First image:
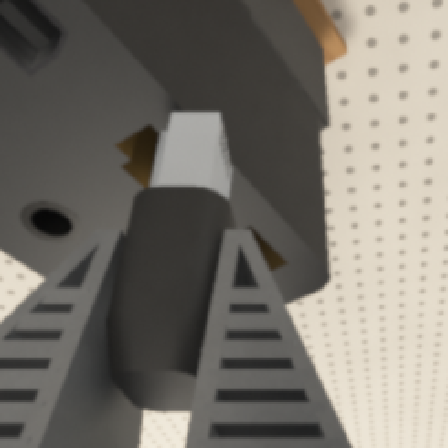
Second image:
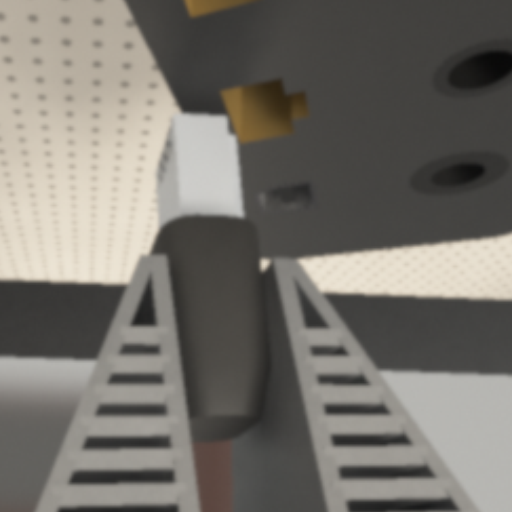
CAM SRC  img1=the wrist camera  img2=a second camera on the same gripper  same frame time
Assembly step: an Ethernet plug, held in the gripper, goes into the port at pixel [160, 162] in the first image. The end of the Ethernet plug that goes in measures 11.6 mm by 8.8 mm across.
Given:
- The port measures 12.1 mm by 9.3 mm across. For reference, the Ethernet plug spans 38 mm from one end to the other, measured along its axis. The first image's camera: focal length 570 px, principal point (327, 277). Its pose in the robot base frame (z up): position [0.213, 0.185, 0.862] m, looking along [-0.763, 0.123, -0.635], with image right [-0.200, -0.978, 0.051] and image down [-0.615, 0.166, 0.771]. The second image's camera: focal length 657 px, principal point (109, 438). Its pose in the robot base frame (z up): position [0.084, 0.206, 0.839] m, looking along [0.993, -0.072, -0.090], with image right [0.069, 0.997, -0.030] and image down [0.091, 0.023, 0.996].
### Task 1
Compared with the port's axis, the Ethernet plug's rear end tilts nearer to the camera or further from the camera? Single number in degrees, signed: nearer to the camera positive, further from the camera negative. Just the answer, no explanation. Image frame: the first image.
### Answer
-9

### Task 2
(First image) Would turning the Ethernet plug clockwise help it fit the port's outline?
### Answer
No.

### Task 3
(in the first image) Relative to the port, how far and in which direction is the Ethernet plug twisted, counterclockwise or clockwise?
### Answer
It's twisted 30° clockwise.

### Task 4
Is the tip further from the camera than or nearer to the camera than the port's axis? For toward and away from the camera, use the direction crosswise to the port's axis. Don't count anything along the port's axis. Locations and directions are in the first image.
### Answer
Nearer

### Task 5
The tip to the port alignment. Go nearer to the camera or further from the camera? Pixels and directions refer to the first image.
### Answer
Further

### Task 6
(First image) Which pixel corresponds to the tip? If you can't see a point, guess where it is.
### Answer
(203, 142)

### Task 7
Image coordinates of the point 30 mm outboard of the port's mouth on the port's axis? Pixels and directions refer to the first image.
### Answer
(127, 321)

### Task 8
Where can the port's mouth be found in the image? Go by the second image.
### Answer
(259, 113)

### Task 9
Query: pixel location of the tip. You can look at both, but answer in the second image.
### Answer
(188, 144)

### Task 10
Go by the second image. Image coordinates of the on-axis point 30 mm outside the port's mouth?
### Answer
(257, 351)

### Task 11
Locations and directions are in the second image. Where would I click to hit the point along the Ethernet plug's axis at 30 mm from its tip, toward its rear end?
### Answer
(205, 364)

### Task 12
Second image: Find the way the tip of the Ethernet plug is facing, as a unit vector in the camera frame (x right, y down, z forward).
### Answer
[-0.04, -0.97, 0.22]

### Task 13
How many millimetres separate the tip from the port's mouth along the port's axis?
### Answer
2 mm

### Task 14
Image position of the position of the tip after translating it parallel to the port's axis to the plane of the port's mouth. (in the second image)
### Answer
(188, 129)

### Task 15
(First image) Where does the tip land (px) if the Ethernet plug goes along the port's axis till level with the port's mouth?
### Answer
(205, 133)
